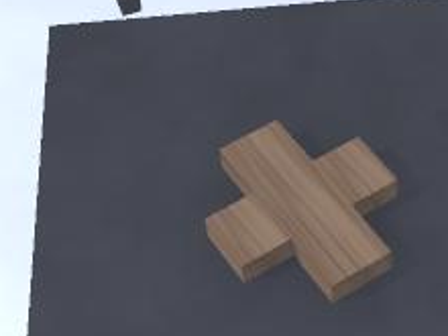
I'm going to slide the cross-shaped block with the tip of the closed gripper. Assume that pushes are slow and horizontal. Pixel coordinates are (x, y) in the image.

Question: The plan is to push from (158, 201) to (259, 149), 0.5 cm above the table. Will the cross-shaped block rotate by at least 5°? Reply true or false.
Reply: true
